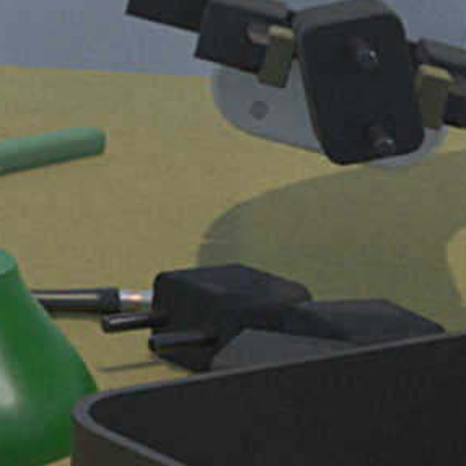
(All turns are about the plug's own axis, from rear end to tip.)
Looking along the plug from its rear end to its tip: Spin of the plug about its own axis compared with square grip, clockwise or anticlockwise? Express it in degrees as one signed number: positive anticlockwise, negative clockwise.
-26
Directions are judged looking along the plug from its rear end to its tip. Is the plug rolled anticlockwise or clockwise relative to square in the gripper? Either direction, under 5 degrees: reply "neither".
Clockwise
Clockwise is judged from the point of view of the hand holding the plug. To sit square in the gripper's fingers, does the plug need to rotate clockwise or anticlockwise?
Anticlockwise
